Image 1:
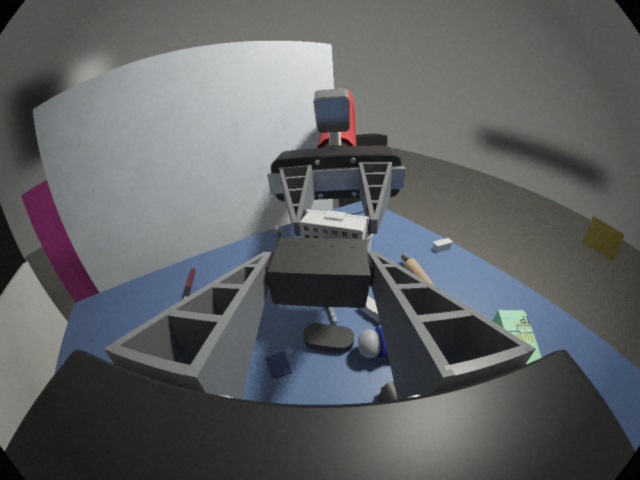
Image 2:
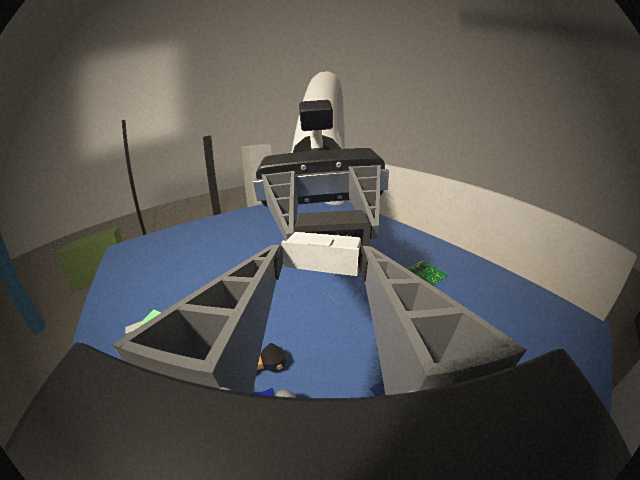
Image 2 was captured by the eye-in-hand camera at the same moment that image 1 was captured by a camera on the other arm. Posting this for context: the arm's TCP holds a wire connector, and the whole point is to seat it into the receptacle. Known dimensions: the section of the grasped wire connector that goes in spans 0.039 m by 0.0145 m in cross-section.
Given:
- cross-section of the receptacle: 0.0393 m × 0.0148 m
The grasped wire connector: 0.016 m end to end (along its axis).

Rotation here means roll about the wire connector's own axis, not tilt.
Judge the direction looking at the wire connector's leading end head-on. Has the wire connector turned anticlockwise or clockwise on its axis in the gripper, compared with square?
Clockwise
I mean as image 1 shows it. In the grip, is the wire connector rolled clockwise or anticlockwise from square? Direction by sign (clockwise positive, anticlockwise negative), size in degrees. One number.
2
